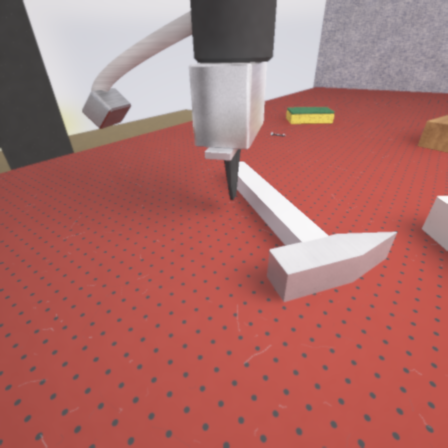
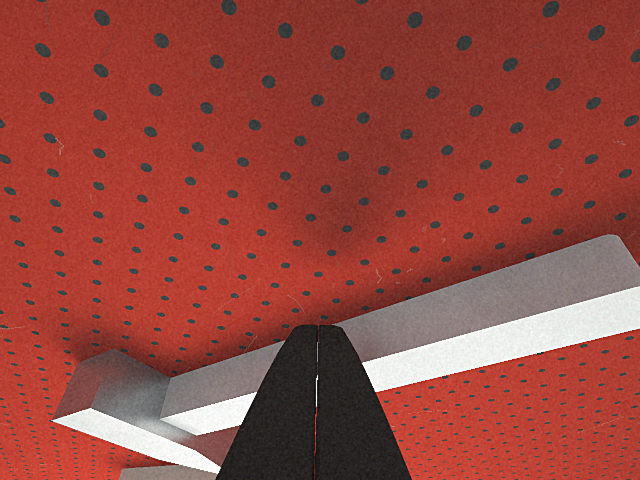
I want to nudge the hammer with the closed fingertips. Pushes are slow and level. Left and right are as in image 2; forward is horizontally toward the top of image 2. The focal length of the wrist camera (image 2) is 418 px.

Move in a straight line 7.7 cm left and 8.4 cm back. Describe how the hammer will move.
It slides along with almost no turn.

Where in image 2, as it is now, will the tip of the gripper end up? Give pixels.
[154, 422]

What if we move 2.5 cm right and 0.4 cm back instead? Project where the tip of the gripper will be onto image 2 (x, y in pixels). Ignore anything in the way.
[394, 336]

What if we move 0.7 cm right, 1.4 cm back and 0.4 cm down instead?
[338, 340]

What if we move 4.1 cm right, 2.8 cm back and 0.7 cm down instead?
[426, 353]

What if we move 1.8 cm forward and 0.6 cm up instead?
[317, 310]

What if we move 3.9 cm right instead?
[441, 329]

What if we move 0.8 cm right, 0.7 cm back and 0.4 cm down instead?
[341, 329]
